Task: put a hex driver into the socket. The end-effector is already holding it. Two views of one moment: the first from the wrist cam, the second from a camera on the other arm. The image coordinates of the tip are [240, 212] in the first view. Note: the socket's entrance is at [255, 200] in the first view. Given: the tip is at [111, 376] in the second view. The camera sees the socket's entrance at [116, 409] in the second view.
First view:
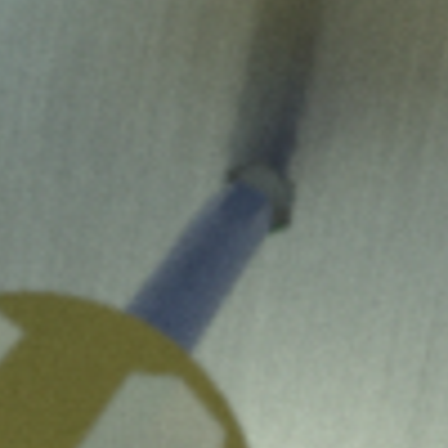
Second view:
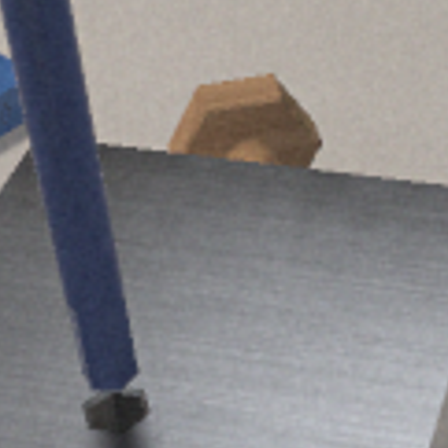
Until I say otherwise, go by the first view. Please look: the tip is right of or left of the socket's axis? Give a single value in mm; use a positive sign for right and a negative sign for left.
-1
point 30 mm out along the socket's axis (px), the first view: [184, 308]
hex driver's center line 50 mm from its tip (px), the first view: [92, 426]
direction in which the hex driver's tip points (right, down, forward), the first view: [-0.01, -0.17, 0.99]
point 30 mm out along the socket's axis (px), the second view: [60, 142]
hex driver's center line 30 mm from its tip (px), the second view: [54, 98]
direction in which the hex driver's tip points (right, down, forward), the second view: [0.04, 0.75, 0.66]
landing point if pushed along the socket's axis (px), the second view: [117, 404]
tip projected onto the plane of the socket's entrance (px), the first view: [248, 200]
